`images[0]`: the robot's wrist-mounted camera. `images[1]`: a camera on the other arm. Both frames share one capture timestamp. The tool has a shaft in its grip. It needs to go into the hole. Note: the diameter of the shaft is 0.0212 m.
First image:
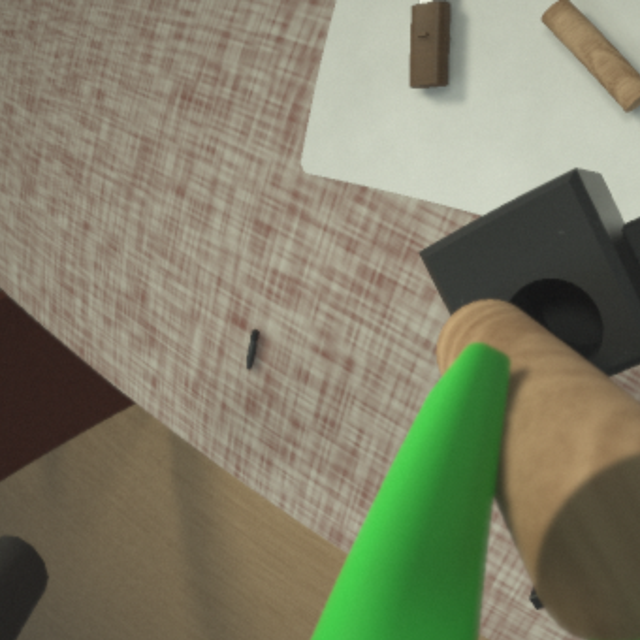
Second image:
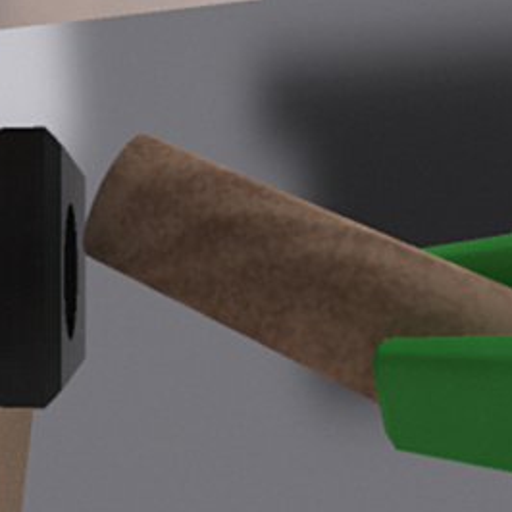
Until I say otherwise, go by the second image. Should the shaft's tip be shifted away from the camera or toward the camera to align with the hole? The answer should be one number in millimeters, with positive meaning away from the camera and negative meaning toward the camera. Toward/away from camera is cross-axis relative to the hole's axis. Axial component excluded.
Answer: -2.7
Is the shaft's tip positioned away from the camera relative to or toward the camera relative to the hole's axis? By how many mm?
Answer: Away, 2.7 mm
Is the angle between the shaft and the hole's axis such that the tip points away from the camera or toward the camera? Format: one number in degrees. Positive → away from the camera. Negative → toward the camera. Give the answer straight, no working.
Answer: 15.6
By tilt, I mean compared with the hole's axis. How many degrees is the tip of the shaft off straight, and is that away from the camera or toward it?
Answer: 15.6°, away from the camera
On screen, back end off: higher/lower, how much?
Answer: Lower, 25.3°
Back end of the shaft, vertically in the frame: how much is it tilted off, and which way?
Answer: 25.3°, down
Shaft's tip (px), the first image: [488, 351]
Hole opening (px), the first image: [551, 329]
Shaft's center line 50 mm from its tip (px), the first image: [558, 442]
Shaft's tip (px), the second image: [118, 196]
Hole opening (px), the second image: [71, 271]
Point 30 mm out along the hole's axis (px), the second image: [270, 272]
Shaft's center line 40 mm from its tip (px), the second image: [369, 313]
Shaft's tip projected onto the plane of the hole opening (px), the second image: [72, 197]
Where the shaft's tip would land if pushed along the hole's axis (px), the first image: [499, 342]
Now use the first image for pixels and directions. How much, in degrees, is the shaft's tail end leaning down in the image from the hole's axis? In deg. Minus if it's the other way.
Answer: 0.8
